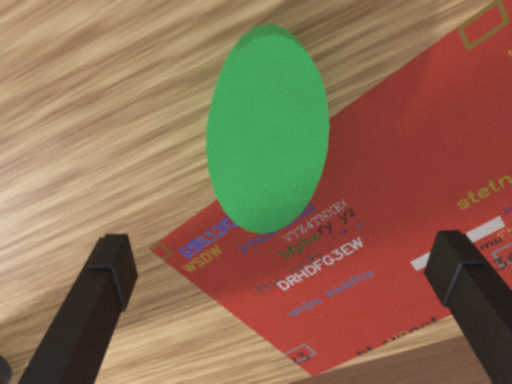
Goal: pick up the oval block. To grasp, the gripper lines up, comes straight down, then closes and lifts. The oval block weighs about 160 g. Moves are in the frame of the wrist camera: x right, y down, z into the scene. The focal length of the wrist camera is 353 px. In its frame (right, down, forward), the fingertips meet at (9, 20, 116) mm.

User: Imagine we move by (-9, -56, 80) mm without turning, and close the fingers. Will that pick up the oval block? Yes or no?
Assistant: Yes
